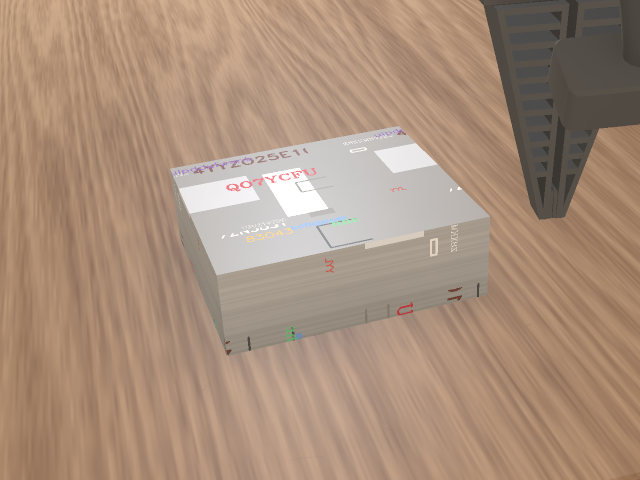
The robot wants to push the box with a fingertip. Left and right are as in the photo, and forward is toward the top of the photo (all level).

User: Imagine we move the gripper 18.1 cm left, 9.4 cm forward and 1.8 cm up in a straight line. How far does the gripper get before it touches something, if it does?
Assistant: All the way
